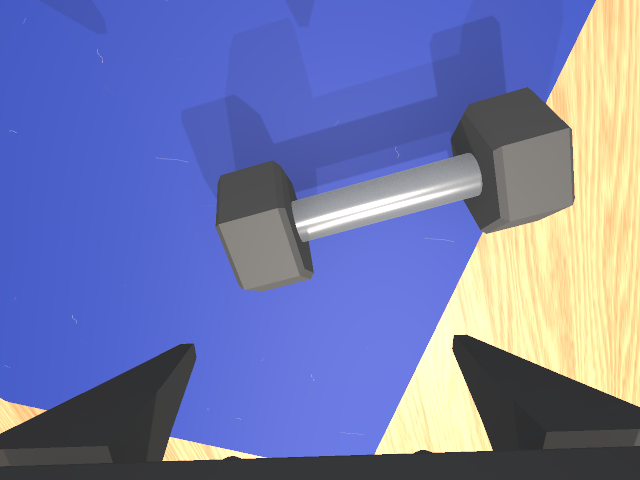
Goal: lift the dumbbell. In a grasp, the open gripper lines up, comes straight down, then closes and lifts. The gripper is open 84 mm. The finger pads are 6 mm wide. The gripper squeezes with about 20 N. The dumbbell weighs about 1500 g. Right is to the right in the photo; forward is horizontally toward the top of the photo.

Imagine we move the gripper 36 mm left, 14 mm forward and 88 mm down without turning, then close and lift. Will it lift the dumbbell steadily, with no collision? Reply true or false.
false

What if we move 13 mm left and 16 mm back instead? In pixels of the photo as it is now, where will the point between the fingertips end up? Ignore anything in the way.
[286, 385]

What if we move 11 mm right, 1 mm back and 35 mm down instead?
[348, 296]

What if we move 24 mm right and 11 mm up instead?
[405, 367]

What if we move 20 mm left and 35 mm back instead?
[268, 427]

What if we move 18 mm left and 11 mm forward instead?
[266, 317]

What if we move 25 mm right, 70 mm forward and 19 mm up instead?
[442, 127]

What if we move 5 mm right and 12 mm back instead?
[340, 376]

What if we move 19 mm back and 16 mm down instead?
[322, 360]
